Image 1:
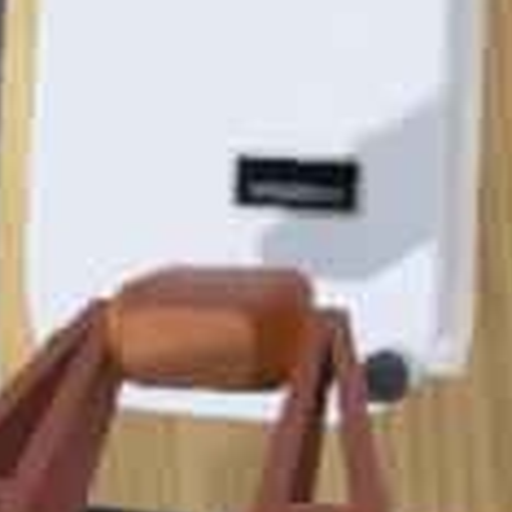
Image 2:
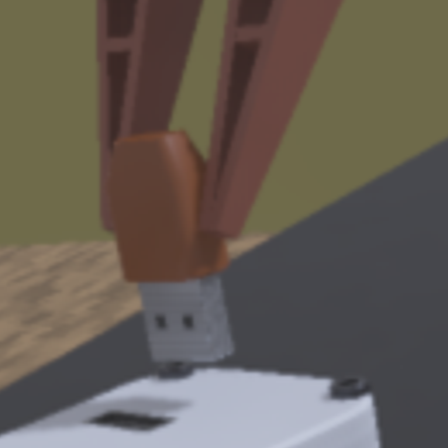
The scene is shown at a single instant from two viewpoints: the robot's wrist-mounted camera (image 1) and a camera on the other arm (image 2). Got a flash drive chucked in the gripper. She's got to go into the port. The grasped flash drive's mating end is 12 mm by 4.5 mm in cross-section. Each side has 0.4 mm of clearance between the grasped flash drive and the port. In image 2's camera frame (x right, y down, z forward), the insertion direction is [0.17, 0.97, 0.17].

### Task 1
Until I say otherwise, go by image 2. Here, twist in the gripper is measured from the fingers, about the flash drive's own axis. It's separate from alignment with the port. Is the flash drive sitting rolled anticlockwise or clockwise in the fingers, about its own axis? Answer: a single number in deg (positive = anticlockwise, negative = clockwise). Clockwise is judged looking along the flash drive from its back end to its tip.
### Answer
0
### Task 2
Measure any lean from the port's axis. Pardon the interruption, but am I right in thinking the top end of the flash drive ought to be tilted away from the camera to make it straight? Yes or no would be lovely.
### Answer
No
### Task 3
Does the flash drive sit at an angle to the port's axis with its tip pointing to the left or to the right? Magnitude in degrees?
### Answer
Right, 2°
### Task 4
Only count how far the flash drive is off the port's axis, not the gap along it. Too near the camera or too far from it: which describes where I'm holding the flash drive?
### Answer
Too far from it.
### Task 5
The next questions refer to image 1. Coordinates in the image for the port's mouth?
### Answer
x=295, y=184
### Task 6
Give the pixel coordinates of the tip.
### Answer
x=252, y=299
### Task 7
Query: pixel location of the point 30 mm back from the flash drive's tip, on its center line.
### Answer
x=192, y=344
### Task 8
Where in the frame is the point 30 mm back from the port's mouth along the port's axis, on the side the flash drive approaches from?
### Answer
x=233, y=197
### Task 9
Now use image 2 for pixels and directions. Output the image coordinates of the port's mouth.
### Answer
x=129, y=421
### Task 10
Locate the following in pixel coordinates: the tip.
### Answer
x=193, y=356
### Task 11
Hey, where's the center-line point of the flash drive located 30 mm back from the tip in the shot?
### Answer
x=152, y=149
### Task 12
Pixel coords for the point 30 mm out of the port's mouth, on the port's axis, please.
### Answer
x=93, y=212
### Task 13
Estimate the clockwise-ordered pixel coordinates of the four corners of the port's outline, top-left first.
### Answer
x=84, y=422, x=111, y=411, x=174, y=419, x=147, y=431
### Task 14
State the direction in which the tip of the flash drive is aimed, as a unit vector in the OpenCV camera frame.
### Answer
[0.20, 0.97, 0.14]
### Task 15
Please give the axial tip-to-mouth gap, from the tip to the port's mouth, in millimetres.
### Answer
6 mm
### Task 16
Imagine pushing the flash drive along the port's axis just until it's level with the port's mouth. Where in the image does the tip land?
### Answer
x=199, y=398
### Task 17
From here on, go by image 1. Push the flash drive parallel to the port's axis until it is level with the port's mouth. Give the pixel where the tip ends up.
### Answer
x=264, y=292
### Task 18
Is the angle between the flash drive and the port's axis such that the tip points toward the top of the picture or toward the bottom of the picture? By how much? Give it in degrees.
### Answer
0°
